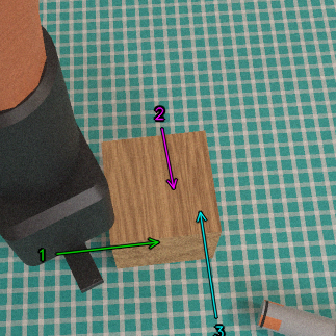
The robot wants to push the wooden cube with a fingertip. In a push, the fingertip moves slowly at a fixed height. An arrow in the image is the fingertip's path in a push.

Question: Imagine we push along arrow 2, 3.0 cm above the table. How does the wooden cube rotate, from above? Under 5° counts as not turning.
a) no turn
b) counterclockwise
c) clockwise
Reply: c
